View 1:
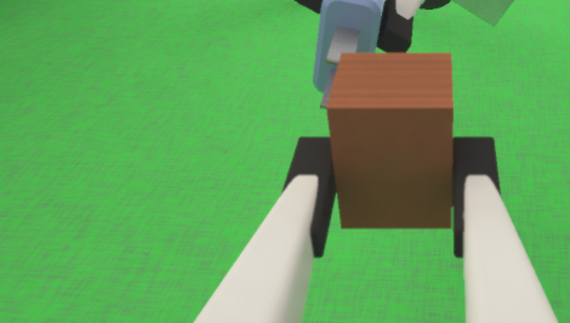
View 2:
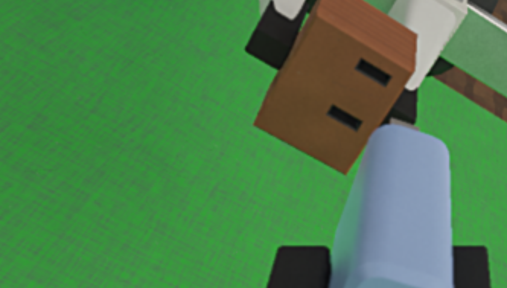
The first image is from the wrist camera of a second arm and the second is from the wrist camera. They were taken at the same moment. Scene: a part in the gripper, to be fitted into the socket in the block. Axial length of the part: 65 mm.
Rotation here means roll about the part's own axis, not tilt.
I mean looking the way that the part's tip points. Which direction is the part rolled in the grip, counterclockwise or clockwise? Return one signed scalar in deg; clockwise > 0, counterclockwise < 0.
20
